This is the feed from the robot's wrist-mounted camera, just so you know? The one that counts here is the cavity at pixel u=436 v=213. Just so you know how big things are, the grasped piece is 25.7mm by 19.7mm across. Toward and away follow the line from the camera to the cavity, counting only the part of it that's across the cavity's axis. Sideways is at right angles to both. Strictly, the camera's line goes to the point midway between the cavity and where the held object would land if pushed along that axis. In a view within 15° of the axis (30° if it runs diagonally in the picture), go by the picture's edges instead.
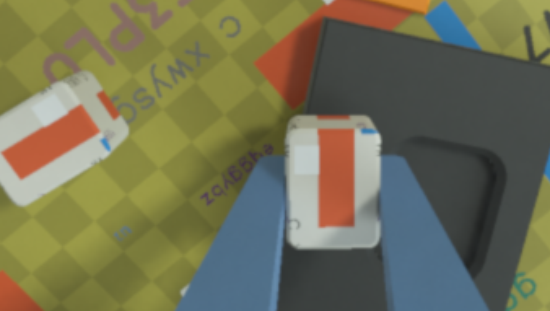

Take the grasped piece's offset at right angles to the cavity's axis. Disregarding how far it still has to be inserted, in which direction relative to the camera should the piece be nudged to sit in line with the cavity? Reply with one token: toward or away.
away
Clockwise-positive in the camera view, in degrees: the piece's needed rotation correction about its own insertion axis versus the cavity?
12.2°
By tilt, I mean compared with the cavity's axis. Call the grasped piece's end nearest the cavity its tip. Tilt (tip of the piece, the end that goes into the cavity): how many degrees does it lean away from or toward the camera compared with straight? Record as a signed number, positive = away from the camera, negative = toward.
4.0°
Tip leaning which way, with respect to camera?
Away from the camera.
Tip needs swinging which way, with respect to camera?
Toward the camera.
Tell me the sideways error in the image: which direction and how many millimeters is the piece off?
Left, 18.1 mm
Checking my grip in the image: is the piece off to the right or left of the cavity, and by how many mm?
Left, 18.1 mm
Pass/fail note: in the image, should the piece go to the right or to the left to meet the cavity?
To the right
